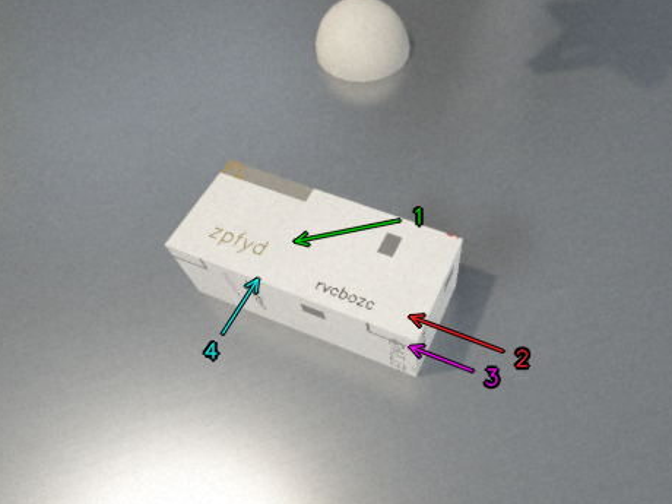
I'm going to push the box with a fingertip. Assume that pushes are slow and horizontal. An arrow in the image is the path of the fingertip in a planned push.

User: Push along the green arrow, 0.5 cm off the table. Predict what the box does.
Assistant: It slides, and turns counterclockwise by about 15° (seen from above).

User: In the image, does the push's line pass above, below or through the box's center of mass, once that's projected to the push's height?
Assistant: Above it

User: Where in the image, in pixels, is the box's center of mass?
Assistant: (321, 267)

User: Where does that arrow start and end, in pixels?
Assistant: From (399, 220) to (295, 241)
